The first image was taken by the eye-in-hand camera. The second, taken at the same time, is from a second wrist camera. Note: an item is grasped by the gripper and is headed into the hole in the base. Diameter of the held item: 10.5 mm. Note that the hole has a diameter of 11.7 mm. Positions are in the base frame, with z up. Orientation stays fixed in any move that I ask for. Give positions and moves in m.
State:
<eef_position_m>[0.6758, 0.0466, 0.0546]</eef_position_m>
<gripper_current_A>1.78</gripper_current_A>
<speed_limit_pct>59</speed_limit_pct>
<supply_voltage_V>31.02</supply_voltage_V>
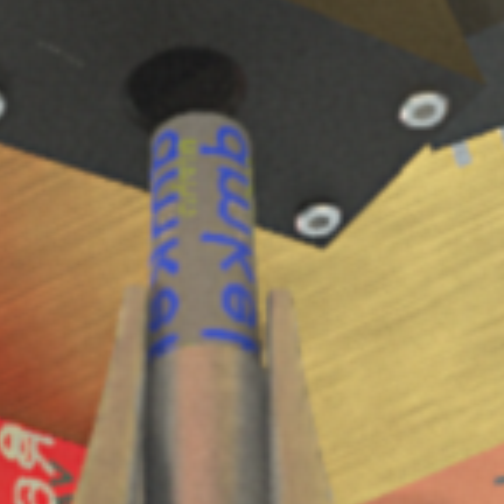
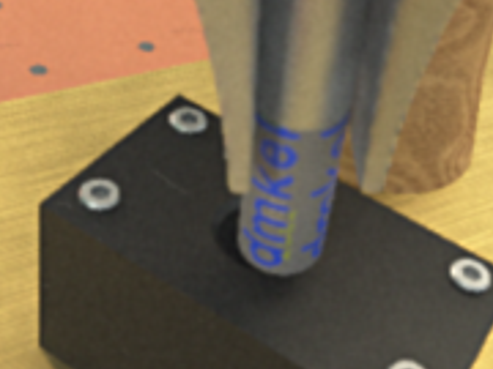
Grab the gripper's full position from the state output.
[0.6758, 0.0466, 0.0546]
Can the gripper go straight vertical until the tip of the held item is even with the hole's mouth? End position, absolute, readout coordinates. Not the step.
[0.6758, 0.0466, 0.0516]
